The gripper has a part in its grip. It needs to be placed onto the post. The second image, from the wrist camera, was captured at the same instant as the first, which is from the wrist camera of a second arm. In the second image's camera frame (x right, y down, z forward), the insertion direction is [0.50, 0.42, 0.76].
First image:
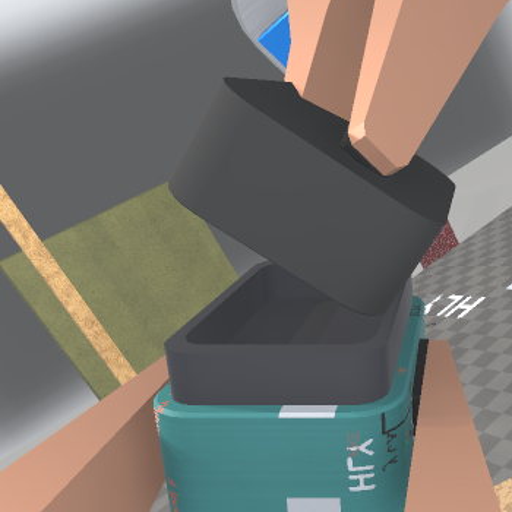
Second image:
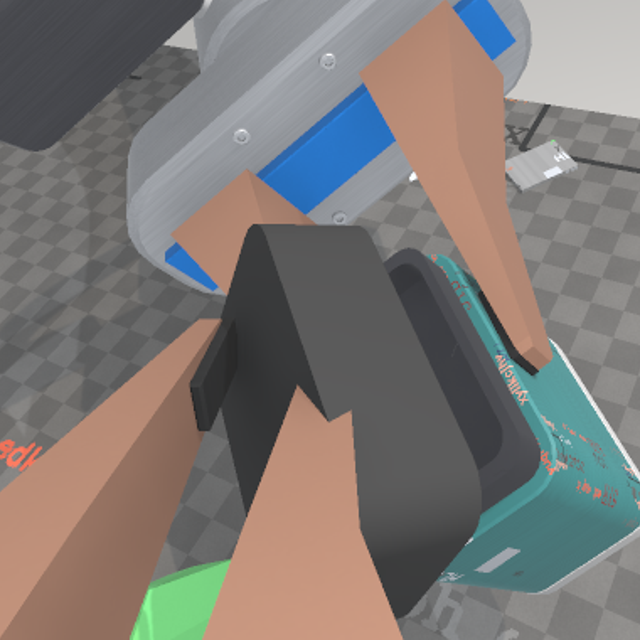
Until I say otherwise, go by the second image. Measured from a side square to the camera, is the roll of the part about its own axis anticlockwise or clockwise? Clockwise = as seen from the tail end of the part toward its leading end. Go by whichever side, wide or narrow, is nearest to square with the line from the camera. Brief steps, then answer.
Across its leading end, its midline runs from [326, 284] to [440, 577]
Square to the camera, that would run from [357, 243] to [394, 593]
So it's rolled about 32° anticlockwise
Answer: anticlockwise
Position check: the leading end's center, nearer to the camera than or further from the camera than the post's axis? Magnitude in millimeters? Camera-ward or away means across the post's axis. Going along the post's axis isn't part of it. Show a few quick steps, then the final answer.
The second image: leading end at [375, 409], post at [394, 387]
The first image: leading end at [314, 223], post at [310, 296]
Let g be the gap along the axis, d the offset away from the second image's camera, and s the offset downward in the second image
s ≈ 4.8 mm
In the second image it looks 1.3 mm out along the axis: 0.61 g + 0.79 d - 0.02 s = 1.3
In the first image it looks 14.1 mm out along the axis: 0.95 g - 0.29 d + 0.11 s = 14.1
Solving: g = 12.0 mm, d = -7.5 mm
Answer: nearer, 7.5 mm
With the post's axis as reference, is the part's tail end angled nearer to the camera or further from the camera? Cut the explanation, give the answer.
further
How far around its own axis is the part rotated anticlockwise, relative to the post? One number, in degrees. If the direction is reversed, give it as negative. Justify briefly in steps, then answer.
Across its leading end, its midline runs from [326, 284] to [440, 577]
Matched to the post, that would run from [325, 286] to [442, 574]
So it's rolled about 1° clockwise
Answer: -1
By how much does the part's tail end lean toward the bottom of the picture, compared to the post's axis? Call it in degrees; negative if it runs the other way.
27
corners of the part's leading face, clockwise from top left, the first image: [147, 185], [271, 152], [414, 245], [378, 329]
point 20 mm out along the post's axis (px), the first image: [301, 188]
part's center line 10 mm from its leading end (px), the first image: [340, 180]
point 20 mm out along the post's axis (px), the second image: [328, 355]
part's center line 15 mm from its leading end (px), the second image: [289, 420]
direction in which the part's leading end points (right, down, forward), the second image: [0.84, 0.01, 0.54]
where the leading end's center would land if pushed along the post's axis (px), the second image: [413, 425]
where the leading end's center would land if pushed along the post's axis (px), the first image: [318, 281]
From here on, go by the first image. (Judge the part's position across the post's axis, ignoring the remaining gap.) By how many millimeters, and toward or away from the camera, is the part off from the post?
8.7 mm away from the camera.
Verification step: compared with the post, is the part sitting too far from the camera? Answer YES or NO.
YES
